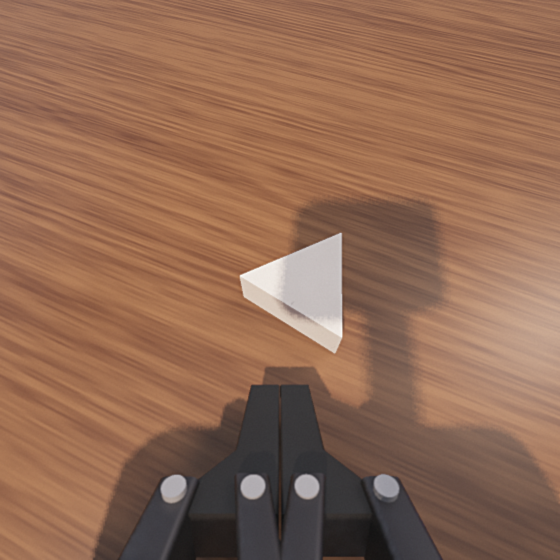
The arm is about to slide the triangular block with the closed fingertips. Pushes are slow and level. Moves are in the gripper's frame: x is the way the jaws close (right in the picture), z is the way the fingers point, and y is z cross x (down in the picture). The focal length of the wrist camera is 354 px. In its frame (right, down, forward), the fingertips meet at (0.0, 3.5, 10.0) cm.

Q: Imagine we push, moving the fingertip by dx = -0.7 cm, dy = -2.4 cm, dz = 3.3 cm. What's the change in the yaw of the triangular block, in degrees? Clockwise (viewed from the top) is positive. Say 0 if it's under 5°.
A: 33
